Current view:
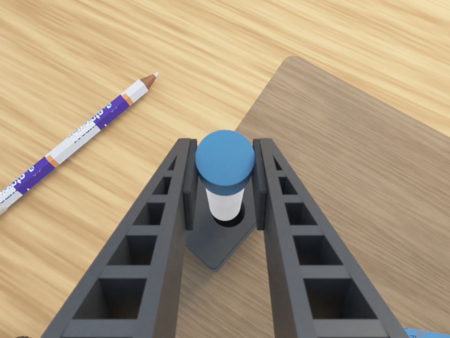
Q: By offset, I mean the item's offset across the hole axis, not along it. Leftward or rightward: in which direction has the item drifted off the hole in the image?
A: Leftward
